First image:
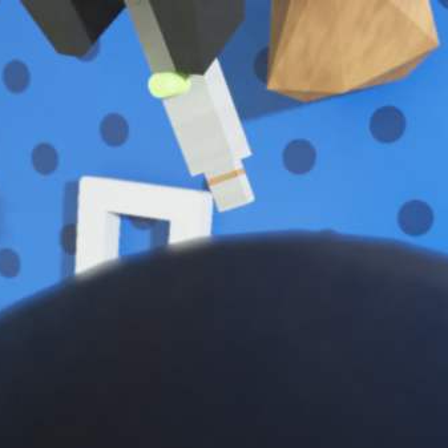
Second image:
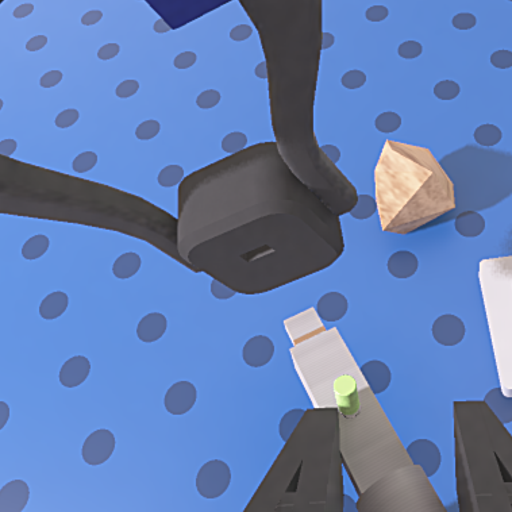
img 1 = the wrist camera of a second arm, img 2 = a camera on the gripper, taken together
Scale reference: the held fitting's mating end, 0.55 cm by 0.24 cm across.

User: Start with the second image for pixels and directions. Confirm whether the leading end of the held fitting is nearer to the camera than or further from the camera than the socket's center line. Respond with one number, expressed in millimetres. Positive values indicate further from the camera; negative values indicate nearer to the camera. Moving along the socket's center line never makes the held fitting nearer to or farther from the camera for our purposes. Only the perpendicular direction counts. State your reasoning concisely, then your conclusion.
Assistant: The second image: tip at (299, 317), socket at (256, 253)
The first image: tip at (237, 206), socket at (298, 318)
Let g be the gap along the axis, d the offset away from the second image's camera, and s the offset to the right in the second image
s ≈ 6.4 mm
In the second image it looks 11.6 mm out along the axis: 0.85 g + 0.53 d - 0.01 s = 11.6
In the first image it looks -9.9 mm across the axis (right is positive): 0.47 d - 0.88 s = -9.9
Solving: g = 19.4 mm, d = -9.1 mm
Final answer: -9.1
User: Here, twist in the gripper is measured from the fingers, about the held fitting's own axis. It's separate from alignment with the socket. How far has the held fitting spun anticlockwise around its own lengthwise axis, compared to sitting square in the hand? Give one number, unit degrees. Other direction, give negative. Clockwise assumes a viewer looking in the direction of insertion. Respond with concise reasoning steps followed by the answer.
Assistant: Across its tip, its midline runs from (284, 324) to (313, 310)
Square in the fingers, that would run from (284, 324) to (314, 311)
So it's rolled about 1° anticlockwise
Final answer: +1
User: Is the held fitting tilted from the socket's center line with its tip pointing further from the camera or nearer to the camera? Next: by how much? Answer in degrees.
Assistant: 11° further
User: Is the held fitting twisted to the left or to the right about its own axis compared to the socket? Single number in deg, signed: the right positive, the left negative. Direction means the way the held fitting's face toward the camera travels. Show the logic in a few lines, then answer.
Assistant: Across its tip, its midline runs from (284, 324) to (313, 310)
Matched to the socket, that would run from (286, 327) to (311, 307)
So it's rolled about 23° to the right
Final answer: +23
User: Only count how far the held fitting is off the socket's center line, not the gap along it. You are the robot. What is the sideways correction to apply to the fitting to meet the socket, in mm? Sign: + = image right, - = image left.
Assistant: -6.4 mm
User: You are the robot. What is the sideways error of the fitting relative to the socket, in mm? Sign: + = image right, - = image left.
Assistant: +6.4 mm
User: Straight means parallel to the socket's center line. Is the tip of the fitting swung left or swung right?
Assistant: It's swung left.
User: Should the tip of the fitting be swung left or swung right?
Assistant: It should be swung right.
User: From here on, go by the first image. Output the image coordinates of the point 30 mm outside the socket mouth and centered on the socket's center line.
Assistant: (299, 139)
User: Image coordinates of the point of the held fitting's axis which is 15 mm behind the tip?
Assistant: (202, 113)
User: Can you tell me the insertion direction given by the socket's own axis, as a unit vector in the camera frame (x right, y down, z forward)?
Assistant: [-0.01, 0.97, 0.23]
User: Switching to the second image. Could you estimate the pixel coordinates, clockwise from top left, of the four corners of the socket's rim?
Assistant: (238, 255), (266, 244), (274, 250), (247, 262)
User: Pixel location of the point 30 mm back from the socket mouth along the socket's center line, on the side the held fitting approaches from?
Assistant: (270, 403)
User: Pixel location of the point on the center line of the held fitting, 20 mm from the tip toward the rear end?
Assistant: (351, 415)
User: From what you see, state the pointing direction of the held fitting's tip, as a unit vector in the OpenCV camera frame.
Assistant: [-0.46, -0.59, 0.66]
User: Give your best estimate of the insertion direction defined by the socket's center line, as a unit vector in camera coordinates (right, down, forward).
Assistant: [-0.18, -0.78, 0.60]
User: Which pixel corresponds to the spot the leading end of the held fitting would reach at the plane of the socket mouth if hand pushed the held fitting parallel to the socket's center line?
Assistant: (287, 223)
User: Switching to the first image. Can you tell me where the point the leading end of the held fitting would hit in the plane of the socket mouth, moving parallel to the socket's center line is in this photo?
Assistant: (238, 325)
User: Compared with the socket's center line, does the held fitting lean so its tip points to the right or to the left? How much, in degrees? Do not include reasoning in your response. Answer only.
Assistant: 20° right
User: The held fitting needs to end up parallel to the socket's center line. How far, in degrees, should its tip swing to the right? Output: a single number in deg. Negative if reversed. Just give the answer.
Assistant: -20
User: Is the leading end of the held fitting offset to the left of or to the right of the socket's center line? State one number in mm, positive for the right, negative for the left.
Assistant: -10.1
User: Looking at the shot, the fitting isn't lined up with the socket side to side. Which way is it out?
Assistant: Left
